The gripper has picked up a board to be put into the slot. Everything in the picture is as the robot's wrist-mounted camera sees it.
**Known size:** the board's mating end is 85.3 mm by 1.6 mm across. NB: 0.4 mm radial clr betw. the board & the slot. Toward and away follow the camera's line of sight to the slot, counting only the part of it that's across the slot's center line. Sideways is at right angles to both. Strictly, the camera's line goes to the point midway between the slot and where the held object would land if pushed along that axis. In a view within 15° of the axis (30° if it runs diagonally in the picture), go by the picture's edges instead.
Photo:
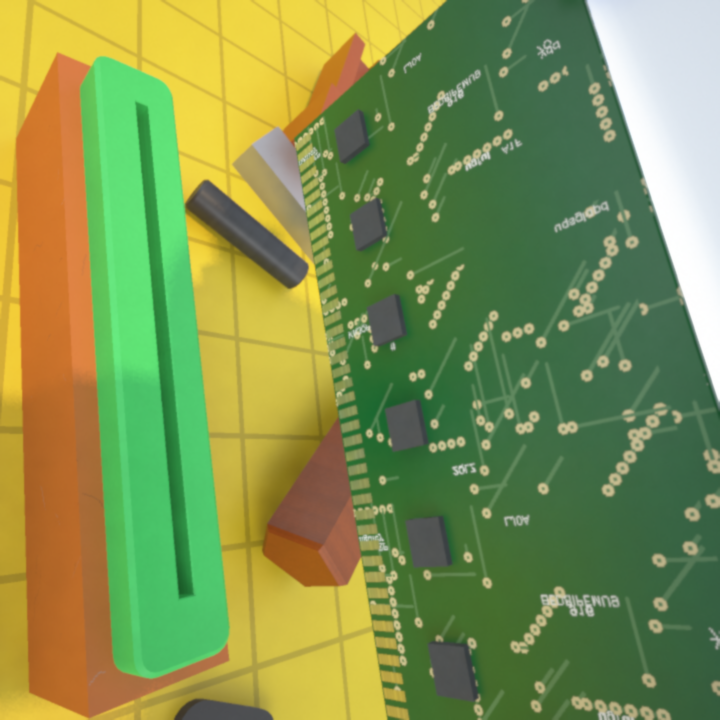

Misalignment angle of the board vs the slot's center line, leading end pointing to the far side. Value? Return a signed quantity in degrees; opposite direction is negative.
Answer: 0
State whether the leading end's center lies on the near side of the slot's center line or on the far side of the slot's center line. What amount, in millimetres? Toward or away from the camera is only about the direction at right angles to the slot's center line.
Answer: 4 mm to the far side
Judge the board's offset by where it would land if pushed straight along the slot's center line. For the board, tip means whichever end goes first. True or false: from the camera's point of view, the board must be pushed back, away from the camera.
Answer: False
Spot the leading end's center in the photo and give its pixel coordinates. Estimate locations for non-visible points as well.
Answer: (337, 392)
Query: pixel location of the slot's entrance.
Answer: (162, 321)
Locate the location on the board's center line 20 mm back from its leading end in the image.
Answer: (448, 353)
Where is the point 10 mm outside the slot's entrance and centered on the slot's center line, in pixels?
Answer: (191, 299)
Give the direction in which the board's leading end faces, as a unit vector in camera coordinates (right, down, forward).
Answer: [-0.70, 0.28, 0.66]
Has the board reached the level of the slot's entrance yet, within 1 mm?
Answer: No
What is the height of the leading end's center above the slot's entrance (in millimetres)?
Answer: 24
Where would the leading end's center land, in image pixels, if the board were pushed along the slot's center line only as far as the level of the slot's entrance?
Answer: (245, 427)
